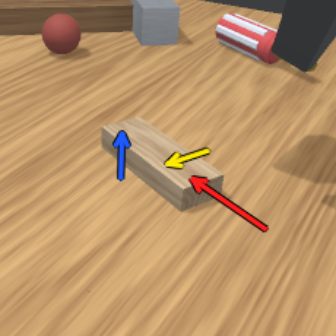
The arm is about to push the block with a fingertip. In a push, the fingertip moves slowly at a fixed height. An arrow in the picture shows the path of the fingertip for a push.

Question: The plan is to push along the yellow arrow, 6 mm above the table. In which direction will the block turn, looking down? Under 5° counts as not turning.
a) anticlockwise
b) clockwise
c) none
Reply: b
